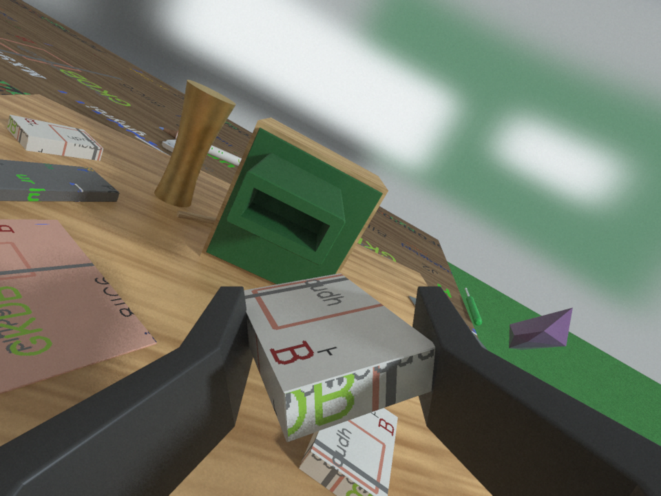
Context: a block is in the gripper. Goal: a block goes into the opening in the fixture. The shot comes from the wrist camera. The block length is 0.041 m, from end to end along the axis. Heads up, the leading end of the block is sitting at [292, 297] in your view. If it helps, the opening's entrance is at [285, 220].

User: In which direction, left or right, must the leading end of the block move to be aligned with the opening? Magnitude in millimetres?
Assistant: Left, 8.4 mm
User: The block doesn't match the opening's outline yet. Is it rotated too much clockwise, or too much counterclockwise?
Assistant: It's rotated too much counterclockwise.
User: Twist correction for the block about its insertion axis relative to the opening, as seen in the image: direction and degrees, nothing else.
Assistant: clockwise 28°
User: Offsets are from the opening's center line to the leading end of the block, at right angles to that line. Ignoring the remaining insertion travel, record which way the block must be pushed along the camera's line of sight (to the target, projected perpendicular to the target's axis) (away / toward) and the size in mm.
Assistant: Toward, 5.2 mm
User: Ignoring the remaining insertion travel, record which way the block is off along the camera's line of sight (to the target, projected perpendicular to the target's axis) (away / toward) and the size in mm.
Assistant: Away, 5.2 mm
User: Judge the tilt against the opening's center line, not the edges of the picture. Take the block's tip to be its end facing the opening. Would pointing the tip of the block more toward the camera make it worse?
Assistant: No
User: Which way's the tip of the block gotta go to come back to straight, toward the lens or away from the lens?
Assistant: Toward
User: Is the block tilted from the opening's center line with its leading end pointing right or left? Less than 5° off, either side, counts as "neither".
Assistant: Left
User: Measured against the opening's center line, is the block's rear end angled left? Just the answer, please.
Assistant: No
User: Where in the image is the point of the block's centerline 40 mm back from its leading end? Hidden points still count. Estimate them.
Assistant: [365, 388]
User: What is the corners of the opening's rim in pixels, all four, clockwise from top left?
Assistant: [253, 187], [330, 225], [315, 252], [240, 216]
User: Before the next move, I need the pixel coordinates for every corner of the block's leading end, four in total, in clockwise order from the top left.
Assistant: [236, 291], [340, 273], [340, 303], [240, 324]
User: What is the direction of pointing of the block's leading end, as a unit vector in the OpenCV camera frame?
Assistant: [-0.40, -0.26, 0.88]
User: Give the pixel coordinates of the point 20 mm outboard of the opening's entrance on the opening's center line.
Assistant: [278, 239]
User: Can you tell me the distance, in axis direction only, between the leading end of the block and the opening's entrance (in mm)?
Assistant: 44.8 mm
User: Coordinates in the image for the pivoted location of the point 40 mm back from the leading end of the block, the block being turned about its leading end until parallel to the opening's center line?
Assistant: [268, 421]
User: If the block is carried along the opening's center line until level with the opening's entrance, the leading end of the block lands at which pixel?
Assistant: [303, 239]
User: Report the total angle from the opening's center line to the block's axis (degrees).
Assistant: 24°
